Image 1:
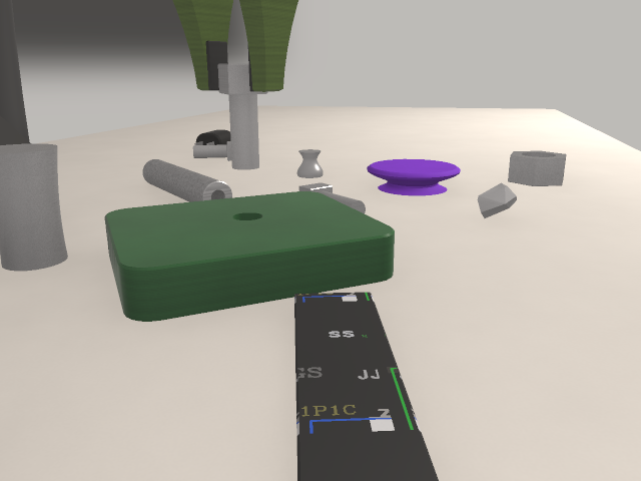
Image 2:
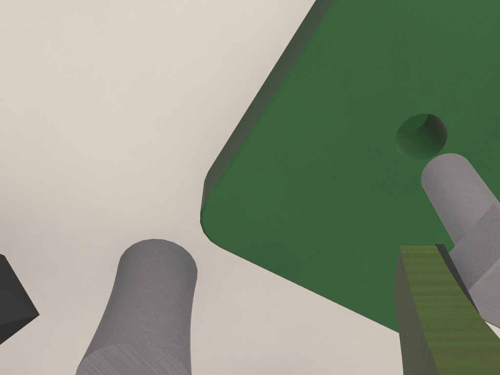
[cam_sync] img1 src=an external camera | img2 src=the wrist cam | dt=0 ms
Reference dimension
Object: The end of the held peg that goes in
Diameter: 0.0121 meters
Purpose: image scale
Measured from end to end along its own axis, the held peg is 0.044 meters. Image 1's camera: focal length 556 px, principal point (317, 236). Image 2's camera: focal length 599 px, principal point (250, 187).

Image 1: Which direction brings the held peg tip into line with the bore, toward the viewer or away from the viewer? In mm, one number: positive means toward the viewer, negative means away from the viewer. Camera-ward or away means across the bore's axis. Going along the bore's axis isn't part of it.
0.0
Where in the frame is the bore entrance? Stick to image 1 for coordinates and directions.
(247, 216)
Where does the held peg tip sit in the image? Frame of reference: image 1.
(245, 167)
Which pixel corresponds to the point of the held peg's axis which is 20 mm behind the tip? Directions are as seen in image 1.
(244, 121)
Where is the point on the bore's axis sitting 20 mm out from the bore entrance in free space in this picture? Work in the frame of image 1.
(245, 173)
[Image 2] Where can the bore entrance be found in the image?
(421, 137)
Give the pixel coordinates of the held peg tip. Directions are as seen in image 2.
(446, 176)
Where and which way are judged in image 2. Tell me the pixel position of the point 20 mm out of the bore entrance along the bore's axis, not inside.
(442, 171)
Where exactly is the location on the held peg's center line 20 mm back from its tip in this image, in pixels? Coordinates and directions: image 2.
(475, 220)
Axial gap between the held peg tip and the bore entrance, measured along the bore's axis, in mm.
22.5 mm
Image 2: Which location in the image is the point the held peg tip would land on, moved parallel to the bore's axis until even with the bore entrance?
(422, 137)
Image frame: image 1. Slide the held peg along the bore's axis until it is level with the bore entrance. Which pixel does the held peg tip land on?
(248, 216)
